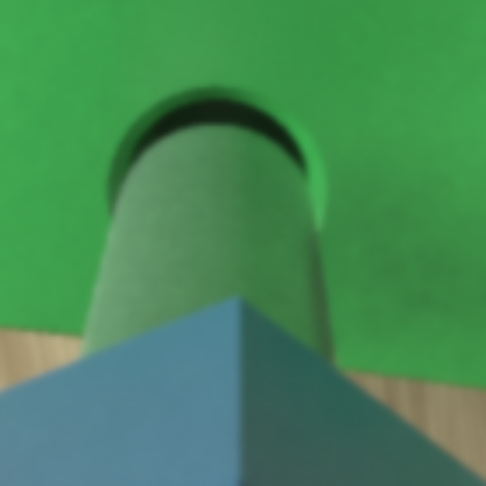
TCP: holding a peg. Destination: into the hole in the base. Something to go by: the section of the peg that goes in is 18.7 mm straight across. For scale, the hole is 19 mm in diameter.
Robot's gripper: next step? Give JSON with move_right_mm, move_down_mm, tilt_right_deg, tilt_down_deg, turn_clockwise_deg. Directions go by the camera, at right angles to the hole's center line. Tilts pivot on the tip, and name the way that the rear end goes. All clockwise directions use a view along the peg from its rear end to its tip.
{"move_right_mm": 0.0, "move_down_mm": -0.1, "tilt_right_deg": 0, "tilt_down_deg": 0, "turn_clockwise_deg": 0}
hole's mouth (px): (216, 193)
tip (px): (215, 221)
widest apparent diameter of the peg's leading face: 198 px
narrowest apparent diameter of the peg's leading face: 188 px
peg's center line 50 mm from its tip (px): (205, 419)
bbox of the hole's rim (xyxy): [121, 100, 311, 283]
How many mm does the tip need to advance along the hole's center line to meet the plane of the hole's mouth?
Can't tell exactly when looking along the axis: about 0 to 17 mm. A side view would help.
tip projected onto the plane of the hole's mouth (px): (217, 193)
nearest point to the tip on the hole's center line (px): (215, 220)
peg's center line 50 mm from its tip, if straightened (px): (205, 418)
